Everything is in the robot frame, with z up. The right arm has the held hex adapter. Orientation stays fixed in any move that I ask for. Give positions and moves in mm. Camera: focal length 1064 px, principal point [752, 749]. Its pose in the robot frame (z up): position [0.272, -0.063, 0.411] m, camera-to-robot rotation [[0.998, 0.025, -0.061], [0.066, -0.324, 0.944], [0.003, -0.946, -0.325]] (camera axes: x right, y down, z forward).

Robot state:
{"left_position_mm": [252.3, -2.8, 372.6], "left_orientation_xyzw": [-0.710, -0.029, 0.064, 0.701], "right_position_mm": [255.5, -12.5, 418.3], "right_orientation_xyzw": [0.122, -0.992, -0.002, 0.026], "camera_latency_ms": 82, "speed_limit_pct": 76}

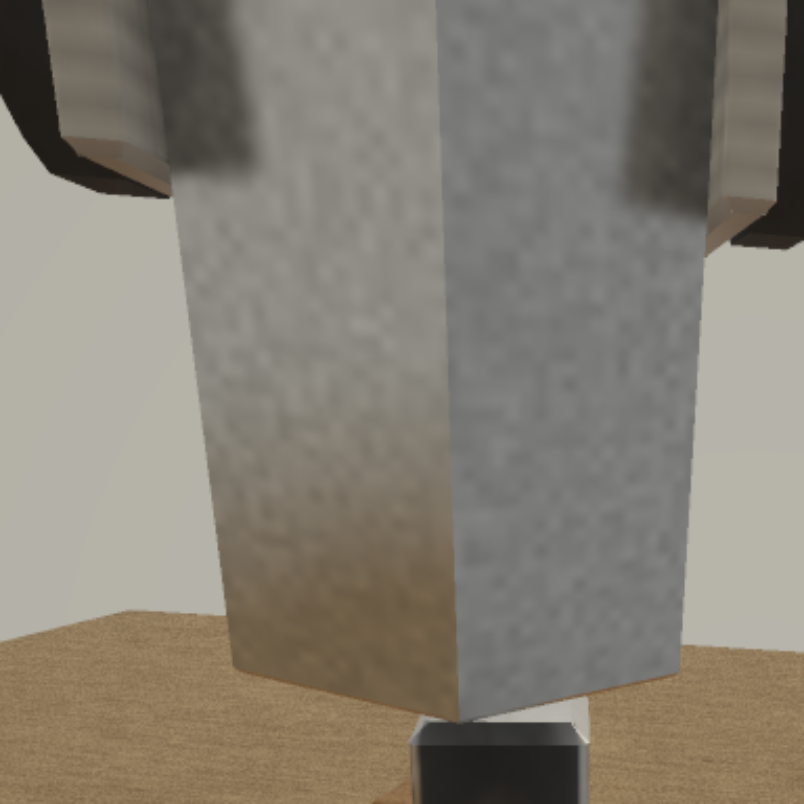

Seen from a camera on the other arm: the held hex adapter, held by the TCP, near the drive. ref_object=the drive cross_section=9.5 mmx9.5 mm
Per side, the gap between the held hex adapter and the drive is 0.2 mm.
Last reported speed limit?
76%
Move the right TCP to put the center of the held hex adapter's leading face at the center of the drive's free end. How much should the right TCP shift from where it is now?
[0.3, 4.0, -4.8]
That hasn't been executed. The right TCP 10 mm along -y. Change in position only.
[0.0, -10.0, 0.0]
